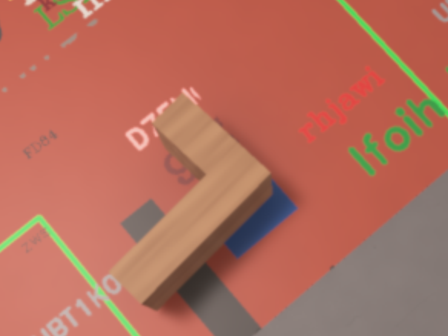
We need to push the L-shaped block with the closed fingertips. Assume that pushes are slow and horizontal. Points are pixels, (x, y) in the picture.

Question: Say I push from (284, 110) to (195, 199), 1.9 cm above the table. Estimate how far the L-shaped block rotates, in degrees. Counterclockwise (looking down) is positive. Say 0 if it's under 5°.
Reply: 0
